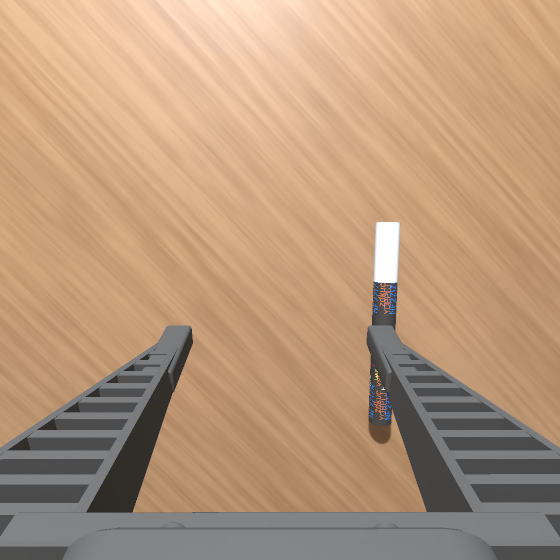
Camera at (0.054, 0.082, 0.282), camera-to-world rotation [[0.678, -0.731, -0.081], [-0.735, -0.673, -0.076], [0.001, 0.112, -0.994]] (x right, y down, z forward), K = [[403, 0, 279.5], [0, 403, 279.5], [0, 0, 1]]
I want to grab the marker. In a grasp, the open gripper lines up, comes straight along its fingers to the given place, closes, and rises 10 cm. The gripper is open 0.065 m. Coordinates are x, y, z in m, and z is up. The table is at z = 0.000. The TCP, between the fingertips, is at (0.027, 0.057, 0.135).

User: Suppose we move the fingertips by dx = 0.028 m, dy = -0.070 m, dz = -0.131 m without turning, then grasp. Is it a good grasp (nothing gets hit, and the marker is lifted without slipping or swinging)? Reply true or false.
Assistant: true

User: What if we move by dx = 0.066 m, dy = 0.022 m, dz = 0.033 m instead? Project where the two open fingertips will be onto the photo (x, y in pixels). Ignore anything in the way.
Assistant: (264, 136) and (501, 136)

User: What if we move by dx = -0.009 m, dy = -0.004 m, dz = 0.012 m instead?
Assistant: (175, 370) and (363, 370)

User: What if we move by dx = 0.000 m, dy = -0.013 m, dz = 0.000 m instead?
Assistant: (218, 357) and (391, 357)

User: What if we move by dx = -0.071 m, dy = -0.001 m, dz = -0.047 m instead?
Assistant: (121, 415) and (250, 415)

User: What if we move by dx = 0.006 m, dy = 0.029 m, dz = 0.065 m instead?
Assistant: (38, 297) and (354, 297)

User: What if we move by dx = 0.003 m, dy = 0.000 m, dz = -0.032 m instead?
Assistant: (212, 312) and (355, 312)

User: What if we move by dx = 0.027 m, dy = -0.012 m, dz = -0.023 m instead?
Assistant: (267, 295) and (419, 295)
